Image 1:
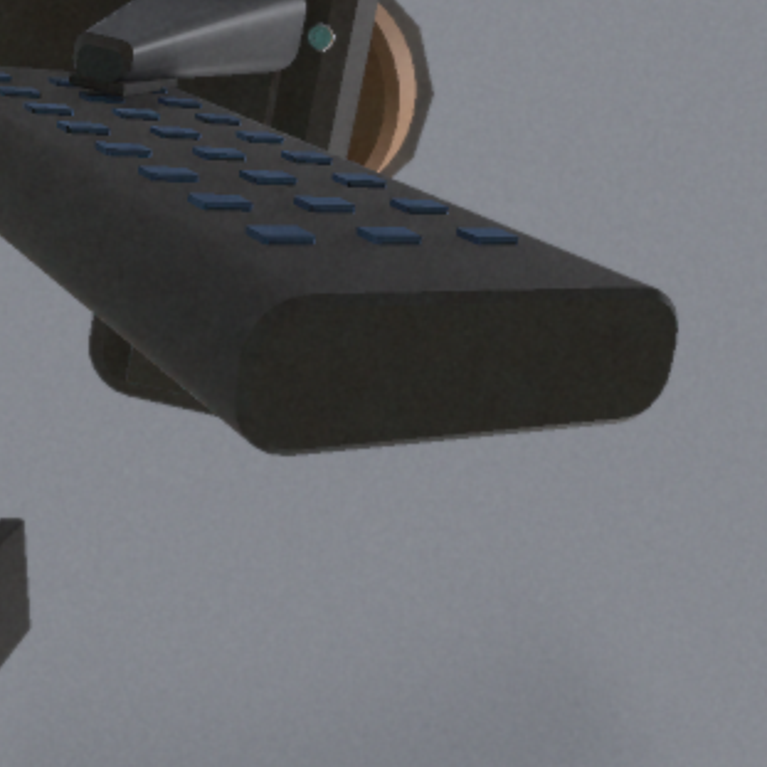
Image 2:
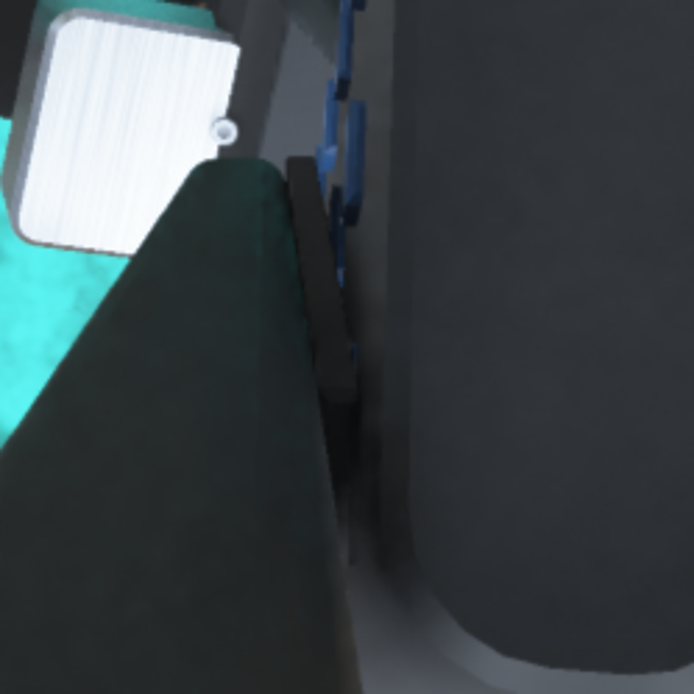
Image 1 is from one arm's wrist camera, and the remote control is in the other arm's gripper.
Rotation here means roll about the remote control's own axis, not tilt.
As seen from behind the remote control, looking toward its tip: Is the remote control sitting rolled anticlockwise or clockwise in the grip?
clockwise
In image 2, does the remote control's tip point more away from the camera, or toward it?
away
